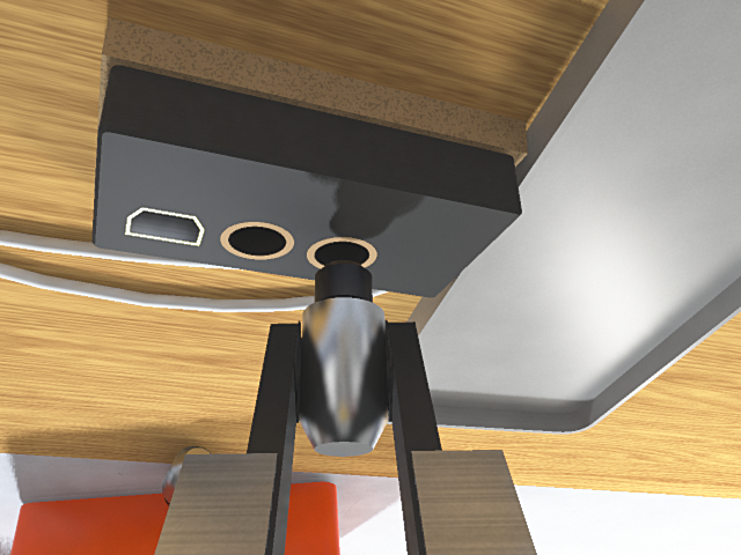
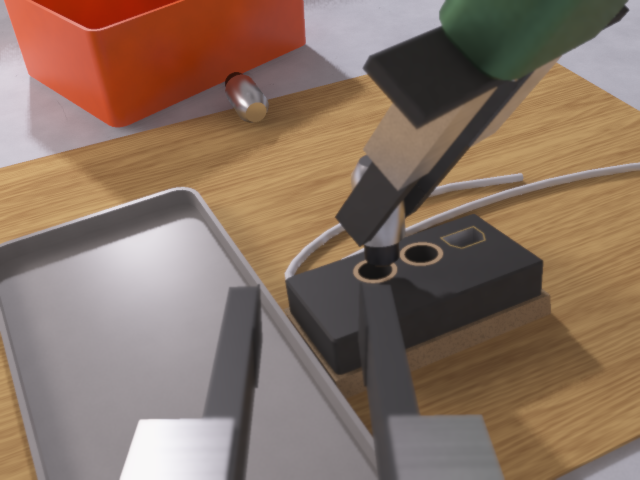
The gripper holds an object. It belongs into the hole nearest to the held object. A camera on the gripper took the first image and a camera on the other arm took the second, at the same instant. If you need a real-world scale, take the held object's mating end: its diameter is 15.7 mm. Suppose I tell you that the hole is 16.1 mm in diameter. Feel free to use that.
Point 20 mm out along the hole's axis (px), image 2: [372, 233]
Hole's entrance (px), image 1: [341, 255]
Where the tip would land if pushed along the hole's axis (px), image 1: [343, 245]
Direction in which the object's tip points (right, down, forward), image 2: [0.10, 0.85, 0.51]
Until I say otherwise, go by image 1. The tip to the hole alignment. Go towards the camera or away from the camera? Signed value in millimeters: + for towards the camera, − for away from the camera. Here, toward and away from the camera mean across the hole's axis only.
-5
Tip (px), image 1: [343, 269]
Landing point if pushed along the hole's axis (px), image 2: [383, 274]
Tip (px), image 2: [382, 260]
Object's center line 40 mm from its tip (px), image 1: [343, 410]
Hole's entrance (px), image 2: [375, 270]
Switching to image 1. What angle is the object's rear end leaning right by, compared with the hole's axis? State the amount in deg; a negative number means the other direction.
-1
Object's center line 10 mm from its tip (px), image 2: [381, 241]
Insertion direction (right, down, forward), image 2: [0.11, 0.85, 0.51]
